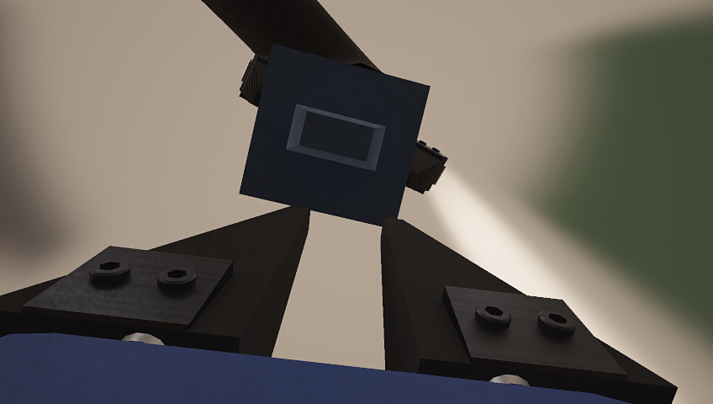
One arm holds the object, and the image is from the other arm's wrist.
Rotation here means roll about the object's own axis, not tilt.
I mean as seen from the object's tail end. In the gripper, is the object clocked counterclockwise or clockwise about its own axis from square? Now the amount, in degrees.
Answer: clockwise, 14°
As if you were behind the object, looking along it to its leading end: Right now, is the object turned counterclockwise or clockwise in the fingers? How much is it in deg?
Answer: clockwise, 14°
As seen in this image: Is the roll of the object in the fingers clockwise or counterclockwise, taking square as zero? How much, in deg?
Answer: counterclockwise, 14°
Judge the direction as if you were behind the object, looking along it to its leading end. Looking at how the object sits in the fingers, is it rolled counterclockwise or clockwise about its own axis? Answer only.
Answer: clockwise
